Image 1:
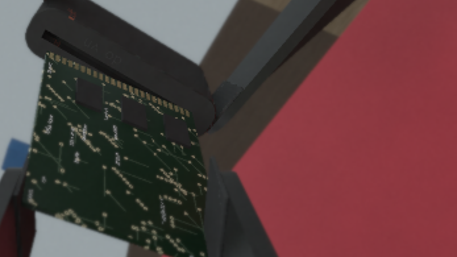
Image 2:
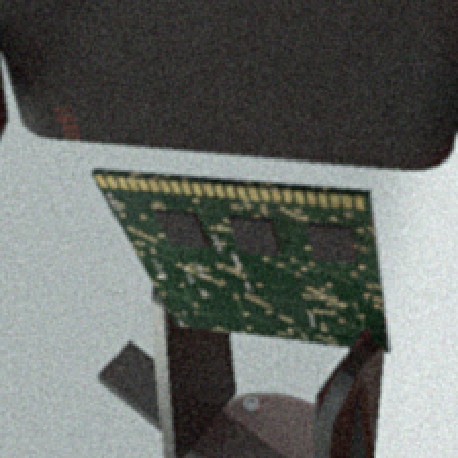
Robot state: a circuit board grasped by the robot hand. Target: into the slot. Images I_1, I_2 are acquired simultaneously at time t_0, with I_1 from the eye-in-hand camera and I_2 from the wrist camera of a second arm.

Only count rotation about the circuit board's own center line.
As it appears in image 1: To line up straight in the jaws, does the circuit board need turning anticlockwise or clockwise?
anticlockwise

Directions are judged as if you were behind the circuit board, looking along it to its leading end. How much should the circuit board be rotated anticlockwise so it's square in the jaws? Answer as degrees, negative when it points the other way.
25.8

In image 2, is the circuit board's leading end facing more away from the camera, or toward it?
toward
